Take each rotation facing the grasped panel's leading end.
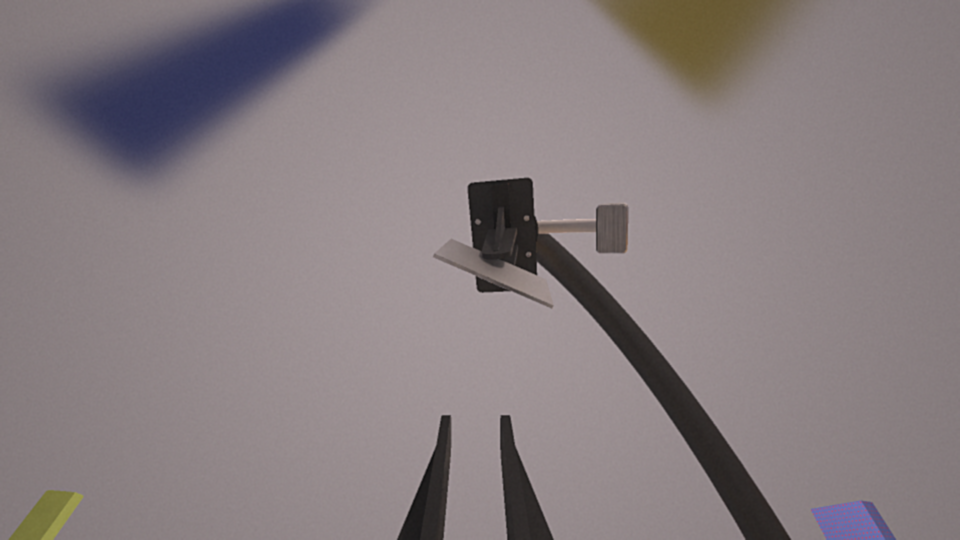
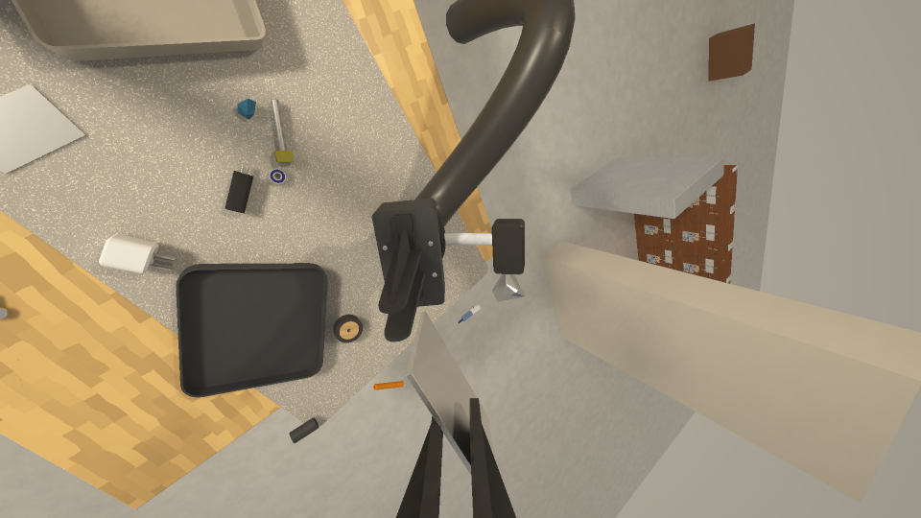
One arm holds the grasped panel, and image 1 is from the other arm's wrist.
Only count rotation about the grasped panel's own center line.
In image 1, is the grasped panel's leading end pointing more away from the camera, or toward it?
toward
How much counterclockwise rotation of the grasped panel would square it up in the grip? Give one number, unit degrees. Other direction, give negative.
28
